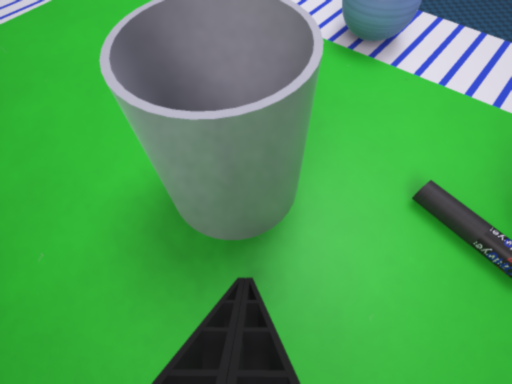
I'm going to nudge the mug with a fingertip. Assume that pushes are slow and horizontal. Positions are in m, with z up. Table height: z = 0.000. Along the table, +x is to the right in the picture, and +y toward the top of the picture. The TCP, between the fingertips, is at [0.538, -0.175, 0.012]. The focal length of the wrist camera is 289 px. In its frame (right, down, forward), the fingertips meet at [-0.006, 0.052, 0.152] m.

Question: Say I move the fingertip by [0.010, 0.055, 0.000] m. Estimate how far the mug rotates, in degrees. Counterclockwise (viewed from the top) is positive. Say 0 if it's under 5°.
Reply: 12
